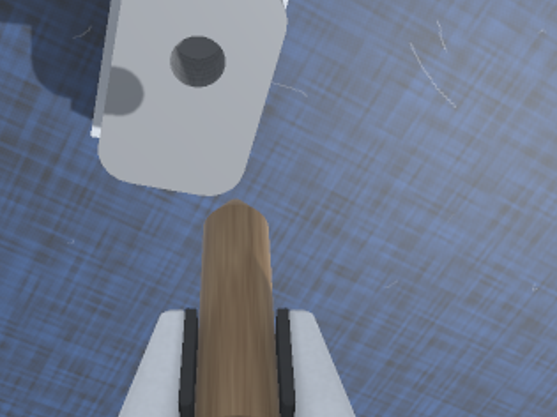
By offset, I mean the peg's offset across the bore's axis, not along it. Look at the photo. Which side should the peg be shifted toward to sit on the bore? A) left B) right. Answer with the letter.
A

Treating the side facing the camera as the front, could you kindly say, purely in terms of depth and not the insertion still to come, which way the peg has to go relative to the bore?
Toward the front

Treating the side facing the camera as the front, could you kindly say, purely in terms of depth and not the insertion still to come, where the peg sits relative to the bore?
Behind it

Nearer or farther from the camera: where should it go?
nearer

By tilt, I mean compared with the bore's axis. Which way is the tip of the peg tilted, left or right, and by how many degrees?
Right, 2 degrees

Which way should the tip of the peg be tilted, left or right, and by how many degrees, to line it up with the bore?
Left, 2 degrees

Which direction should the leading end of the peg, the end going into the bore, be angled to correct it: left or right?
left

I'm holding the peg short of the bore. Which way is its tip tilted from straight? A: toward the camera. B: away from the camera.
A

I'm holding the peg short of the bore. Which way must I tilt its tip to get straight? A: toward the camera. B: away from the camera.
B

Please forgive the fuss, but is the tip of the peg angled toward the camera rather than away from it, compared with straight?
Yes
